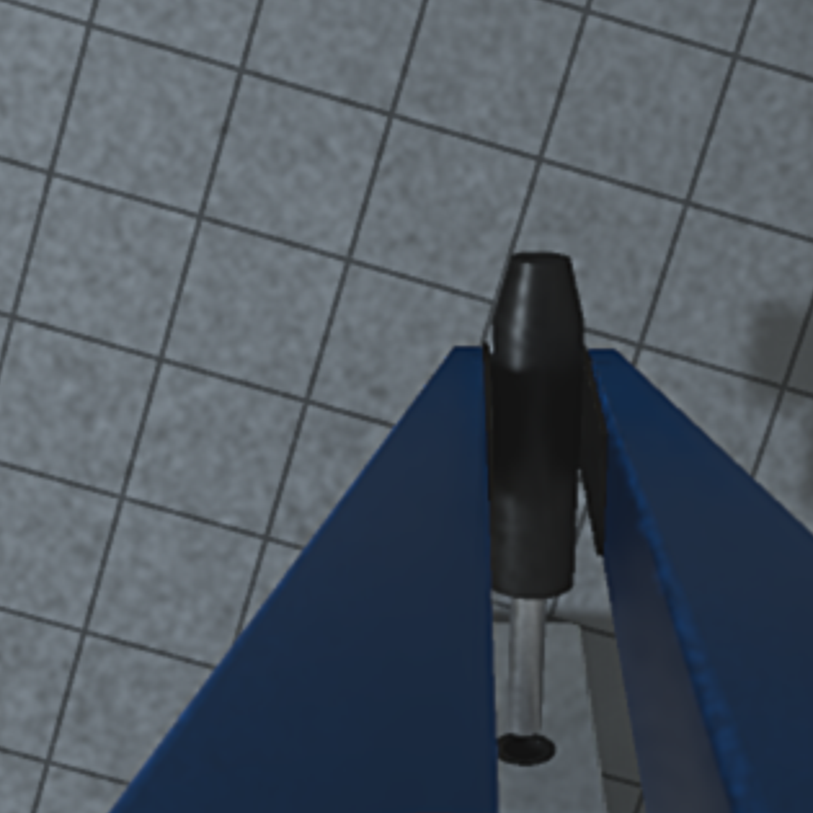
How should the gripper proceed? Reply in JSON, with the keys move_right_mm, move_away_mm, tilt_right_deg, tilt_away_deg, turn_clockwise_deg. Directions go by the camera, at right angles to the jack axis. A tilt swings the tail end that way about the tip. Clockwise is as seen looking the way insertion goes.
{"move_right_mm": 0.1, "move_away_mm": 0.1, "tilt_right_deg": 0, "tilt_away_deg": 0, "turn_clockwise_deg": 0}
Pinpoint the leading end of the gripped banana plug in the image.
(523, 731)
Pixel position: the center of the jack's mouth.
(523, 748)
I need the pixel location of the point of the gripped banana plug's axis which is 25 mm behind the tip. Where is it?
(531, 520)
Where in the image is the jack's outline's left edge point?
(502, 747)
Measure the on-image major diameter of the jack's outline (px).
42
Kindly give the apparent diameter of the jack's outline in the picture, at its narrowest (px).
22
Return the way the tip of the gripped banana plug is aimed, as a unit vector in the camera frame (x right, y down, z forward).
[-0.03, 0.99, 0.17]
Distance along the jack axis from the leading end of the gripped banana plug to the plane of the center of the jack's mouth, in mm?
2.2 mm
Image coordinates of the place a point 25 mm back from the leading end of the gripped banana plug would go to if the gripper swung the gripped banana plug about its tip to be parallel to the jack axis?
(529, 520)
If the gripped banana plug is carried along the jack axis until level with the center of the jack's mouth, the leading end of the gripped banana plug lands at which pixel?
(523, 749)
